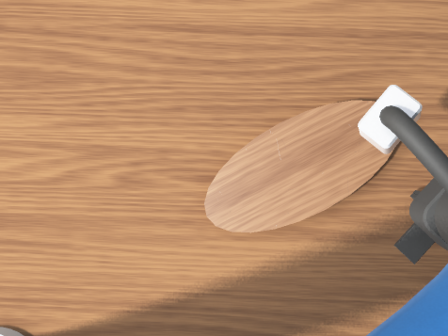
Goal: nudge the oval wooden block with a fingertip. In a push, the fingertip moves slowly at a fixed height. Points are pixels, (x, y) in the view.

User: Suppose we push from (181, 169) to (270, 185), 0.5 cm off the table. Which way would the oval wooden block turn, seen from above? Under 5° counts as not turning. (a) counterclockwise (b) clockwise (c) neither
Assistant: a
